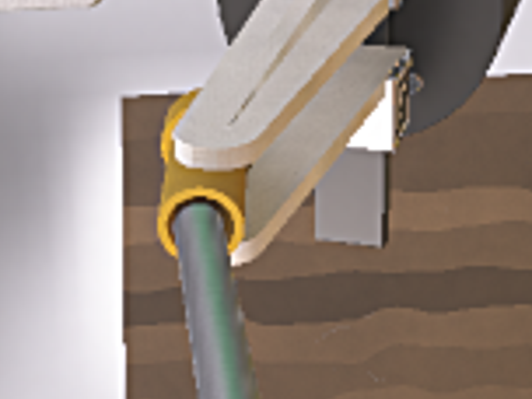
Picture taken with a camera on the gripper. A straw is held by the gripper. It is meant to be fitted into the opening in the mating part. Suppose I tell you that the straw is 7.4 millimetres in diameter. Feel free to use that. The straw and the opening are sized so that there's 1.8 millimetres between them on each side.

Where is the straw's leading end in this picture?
(198,226)

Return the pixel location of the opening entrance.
(200,227)

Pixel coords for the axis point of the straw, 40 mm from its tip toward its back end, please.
(222,359)

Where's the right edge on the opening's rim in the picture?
(234,230)

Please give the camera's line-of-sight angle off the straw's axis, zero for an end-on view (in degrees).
25 degrees

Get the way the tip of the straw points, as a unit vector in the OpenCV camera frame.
[-0.14, -0.47, 0.87]

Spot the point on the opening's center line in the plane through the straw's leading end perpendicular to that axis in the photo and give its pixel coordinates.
(195,277)

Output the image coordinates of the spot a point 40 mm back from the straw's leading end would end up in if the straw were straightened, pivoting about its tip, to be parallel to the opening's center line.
(182,371)

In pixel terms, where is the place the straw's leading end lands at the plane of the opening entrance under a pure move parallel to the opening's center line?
(203,178)

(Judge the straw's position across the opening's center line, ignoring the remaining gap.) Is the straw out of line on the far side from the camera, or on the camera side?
On the camera side, 8.6 mm.

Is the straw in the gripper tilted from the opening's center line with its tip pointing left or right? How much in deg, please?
Left, 7 degrees

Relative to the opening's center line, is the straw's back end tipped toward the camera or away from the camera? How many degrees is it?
Toward, 3 degrees

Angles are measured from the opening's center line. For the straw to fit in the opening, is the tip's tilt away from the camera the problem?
Yes
